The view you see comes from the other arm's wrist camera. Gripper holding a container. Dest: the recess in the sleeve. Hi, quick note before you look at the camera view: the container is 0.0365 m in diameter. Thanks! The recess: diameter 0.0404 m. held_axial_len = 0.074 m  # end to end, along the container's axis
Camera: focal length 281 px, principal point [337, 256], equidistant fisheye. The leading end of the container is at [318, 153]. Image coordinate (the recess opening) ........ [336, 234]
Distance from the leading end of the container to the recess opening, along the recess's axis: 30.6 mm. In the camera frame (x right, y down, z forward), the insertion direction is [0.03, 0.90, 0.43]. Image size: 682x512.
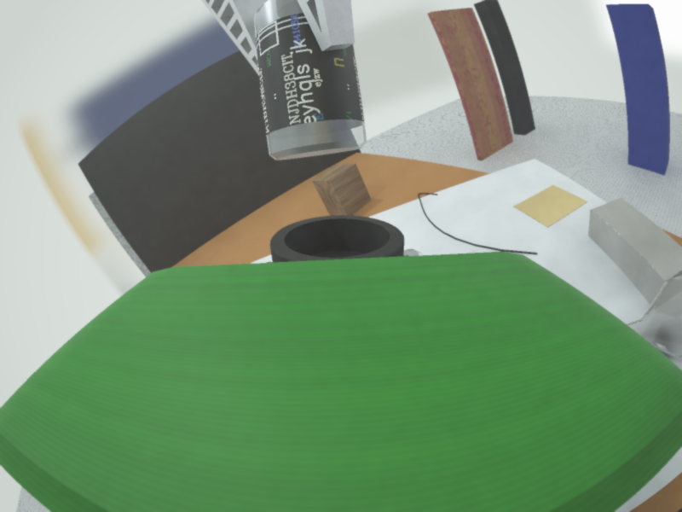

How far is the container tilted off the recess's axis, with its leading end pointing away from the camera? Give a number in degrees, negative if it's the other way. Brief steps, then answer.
If it were straight, the container would be seen about 86° from end-on
It's seen about 93° from end-on
Its tail end leans 93 - 86 = 7° away from the camera, so its leading end points toward the camera
Final answer: -7
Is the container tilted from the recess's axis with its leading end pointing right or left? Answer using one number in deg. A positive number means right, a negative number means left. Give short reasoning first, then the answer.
Leading end at [318, 153]
50 mm back along its center line: [303, 33]
If it were straight, that would be at [313, 26]
The difference has a component of 11.7 px left
At about 2.67 px/mm, that's 11.7 / 2.67 = 4.4 mm
Its tail end leans asin(4.4 / 50) = 5° that way, so its leading end points right
Final answer: +5
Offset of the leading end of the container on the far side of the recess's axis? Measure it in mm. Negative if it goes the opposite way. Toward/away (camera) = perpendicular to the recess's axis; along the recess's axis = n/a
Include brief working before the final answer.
Leading end at [318, 153], recess at [336, 234]
Gap along the axis ≈ 30.6 mm
Pushed straight in, it lands at [322, 229]
Its miss has a component of 5.4 px away from the camera
Scale that way ≈ 0.89 px/mm
Offset = 5.4 / 0.89 = 6.1 mm
Final answer: +6.1
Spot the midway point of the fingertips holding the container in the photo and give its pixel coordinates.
[305, 68]
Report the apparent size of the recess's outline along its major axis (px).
105 px
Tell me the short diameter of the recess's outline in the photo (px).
39 px
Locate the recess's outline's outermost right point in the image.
[388, 232]
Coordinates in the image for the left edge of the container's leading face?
[276, 160]
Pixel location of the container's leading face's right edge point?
[361, 148]
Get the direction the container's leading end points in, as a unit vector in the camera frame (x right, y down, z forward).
[0.13, 0.94, 0.31]
